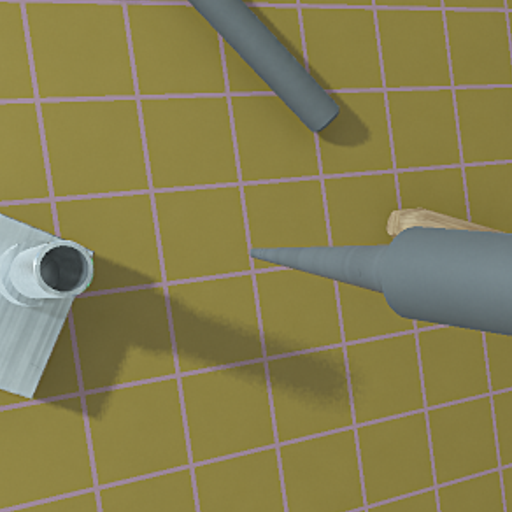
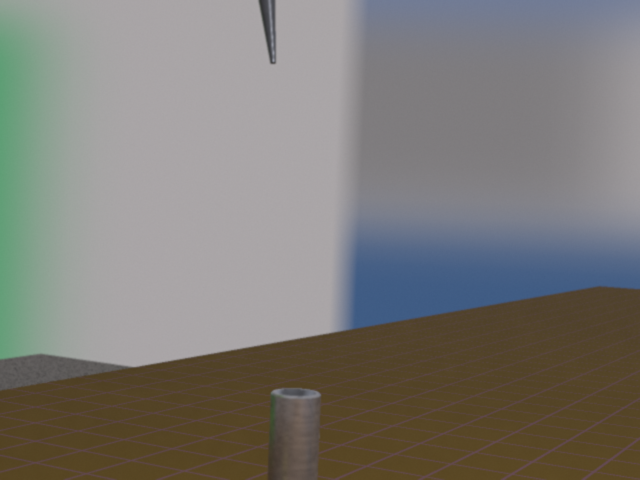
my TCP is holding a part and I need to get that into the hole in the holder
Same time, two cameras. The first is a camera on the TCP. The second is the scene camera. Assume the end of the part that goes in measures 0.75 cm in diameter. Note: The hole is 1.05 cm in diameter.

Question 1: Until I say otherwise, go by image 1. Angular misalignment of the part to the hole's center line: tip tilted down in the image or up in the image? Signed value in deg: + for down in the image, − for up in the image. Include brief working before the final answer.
Tip at (253,253)
30 mm back along its center line: (384,269)
If it were straight, that would be at (335,242)
The difference has a component of 24.5 px down in the image
At about 7.46 px/mm, that's 24.5 / 7.46 = 3.3 mm
Its tail end leans asin(3.3 / 30) = 6° that way, so its tip points up in the image
So: -6

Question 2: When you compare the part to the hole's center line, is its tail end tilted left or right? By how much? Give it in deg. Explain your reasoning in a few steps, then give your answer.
Tip at (253,253)
30 mm back along its center line: (384,269)
If it were straight, that would be at (335,242)
The difference has a component of 53.5 px right
At about 6.71 px/mm, that's 53.5 / 6.71 = 8.0 mm
Its tail end leans asin(8.0 / 30) = 15° that way, so its tip points left
So: Right, 15°

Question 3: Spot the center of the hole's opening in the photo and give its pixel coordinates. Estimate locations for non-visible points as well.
(64,268)

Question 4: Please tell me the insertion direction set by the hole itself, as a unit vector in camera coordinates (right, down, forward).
[-0.54, 0.01, 0.84]

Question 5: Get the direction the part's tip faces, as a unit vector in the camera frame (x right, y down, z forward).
[-0.74, -0.10, 0.67]

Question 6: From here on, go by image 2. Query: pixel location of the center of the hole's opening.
(295,392)

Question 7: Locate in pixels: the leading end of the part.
(273,63)

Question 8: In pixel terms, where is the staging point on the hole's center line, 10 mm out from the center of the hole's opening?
(297,354)

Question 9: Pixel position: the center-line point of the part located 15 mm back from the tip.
(268,10)

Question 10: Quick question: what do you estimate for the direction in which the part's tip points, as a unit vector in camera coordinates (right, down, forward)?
[0.10, 0.97, -0.21]

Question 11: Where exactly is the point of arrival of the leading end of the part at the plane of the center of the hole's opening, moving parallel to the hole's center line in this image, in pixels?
(260,385)

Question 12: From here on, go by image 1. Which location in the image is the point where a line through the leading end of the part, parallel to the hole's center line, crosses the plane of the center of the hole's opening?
(121,270)

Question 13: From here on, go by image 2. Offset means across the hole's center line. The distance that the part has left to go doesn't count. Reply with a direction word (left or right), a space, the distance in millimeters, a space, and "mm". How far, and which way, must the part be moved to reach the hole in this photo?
right 9.5 mm

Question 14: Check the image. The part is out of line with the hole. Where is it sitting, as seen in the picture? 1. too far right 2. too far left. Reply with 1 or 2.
2
